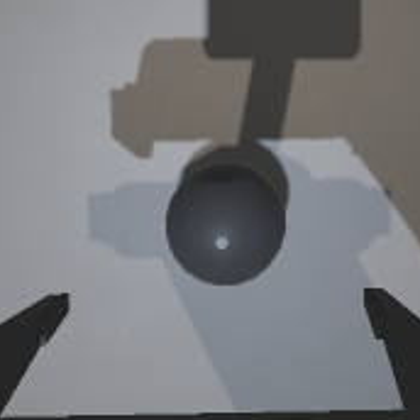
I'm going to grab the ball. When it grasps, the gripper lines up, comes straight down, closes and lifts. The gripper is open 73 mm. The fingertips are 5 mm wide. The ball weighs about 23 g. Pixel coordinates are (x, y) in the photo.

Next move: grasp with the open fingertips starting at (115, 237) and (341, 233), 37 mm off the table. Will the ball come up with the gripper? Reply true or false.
false
